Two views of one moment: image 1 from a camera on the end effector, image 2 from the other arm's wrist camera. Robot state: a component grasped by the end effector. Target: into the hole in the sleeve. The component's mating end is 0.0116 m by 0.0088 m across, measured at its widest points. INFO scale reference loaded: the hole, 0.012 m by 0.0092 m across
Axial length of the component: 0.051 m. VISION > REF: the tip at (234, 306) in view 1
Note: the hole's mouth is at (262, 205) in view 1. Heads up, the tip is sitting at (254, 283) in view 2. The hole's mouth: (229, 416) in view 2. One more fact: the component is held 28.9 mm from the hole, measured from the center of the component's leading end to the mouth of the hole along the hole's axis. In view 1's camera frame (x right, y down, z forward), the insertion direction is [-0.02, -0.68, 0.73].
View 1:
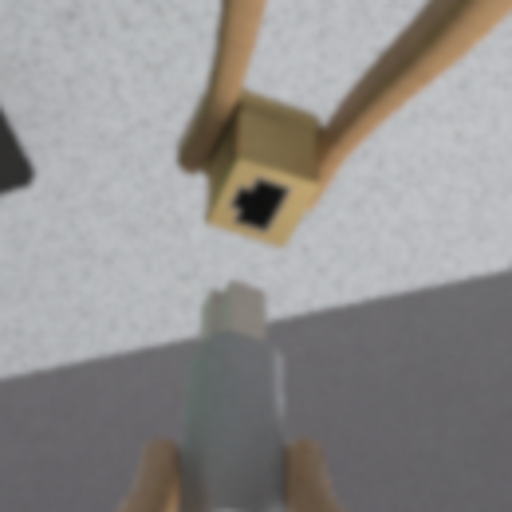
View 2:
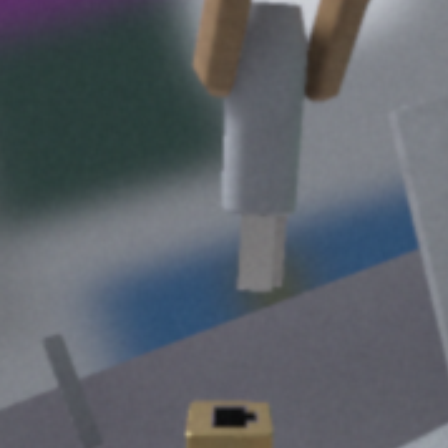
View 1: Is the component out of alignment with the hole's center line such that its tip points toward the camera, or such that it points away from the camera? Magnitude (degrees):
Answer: 4° away
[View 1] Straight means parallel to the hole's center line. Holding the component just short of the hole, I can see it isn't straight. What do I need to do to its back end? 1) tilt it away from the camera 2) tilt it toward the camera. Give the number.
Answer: 1
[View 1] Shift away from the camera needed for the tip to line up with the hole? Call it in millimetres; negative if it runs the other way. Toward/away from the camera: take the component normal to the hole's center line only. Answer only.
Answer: 0
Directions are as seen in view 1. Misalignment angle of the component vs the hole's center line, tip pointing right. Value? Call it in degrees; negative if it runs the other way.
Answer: 0
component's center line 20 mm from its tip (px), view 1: (233, 385)
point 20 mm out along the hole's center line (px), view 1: (263, 273)
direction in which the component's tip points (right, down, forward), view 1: [-0.02, -0.63, 0.78]
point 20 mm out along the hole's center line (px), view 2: (230, 327)
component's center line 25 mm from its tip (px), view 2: (261, 157)
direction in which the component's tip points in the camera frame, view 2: [-0.05, 0.94, 0.35]
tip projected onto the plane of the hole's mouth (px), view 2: (252, 413)
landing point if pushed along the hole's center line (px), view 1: (235, 205)
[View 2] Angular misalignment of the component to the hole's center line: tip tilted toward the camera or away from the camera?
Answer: away
